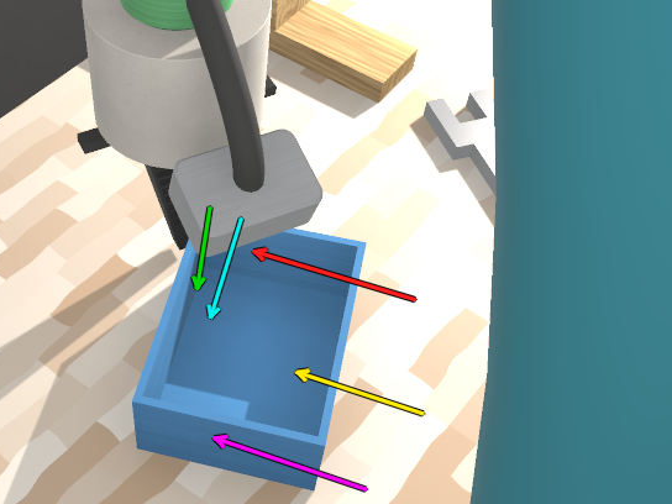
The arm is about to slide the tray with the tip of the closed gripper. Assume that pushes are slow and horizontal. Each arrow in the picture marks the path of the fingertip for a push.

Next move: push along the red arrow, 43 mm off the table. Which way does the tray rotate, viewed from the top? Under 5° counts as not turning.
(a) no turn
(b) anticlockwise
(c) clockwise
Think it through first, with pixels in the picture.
The push goes from (414, 299) to (254, 251).
In the picture, it goes mostly left.
The center of mass is at (253, 350). Projected to the push's height, it's at (255, 322).
The push's line passes above the center of mass.
Pushing left, above the center of mass, turns it counterclockwise.
Answer: b
